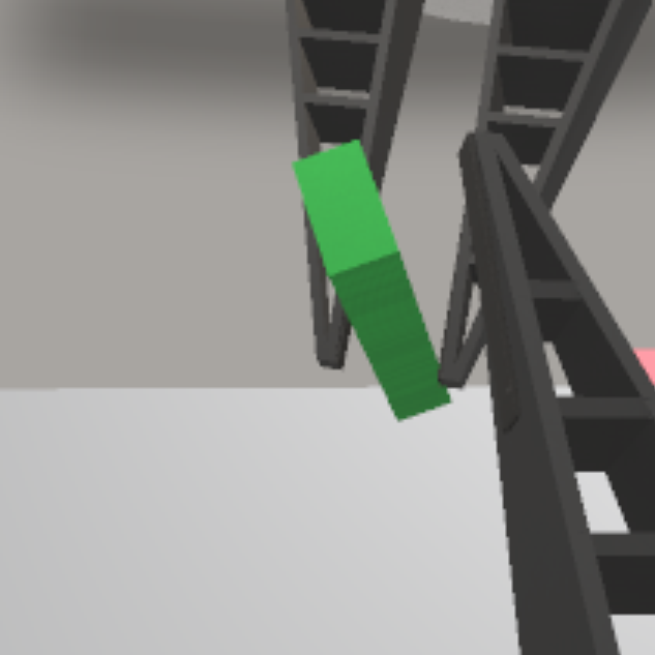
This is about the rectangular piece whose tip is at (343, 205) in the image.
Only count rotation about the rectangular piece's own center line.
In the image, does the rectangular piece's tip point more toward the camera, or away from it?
Toward
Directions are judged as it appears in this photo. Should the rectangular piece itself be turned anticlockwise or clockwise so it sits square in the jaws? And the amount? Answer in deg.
29° clockwise
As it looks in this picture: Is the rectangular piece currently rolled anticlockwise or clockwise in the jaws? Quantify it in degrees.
29° anticlockwise
